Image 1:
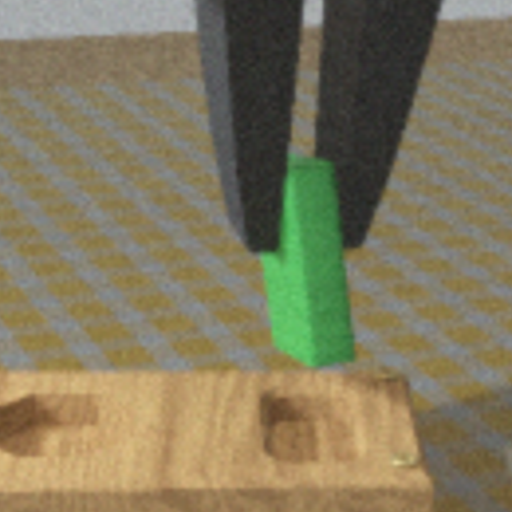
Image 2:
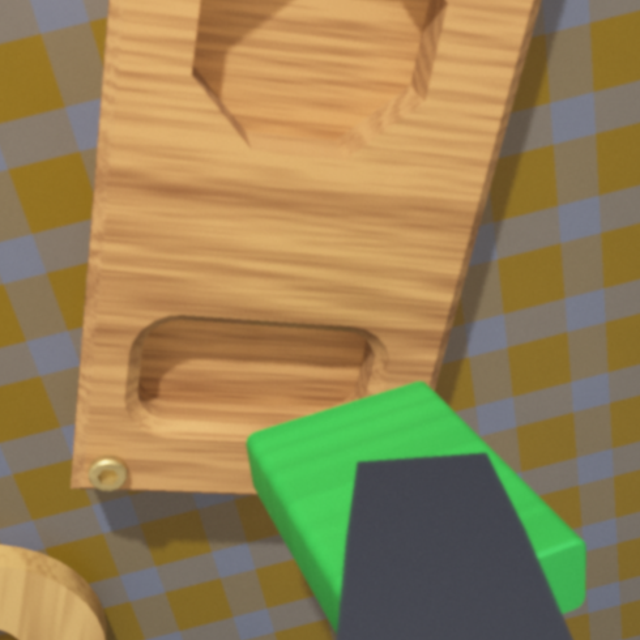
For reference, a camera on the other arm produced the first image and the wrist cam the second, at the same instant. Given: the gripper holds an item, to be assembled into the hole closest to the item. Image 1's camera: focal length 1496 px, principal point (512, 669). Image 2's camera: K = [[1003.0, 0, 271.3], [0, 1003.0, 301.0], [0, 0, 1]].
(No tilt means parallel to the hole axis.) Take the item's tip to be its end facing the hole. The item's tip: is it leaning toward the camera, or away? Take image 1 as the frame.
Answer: toward
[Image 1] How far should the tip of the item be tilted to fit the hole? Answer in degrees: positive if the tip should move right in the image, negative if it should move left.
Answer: -6°
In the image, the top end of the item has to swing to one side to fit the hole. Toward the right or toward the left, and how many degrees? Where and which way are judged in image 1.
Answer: Toward the right, 6°
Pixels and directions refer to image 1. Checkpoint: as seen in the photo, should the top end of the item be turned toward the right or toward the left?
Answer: right
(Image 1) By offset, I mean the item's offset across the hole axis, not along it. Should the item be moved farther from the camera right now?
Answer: No
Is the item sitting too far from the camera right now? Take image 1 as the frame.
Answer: Yes
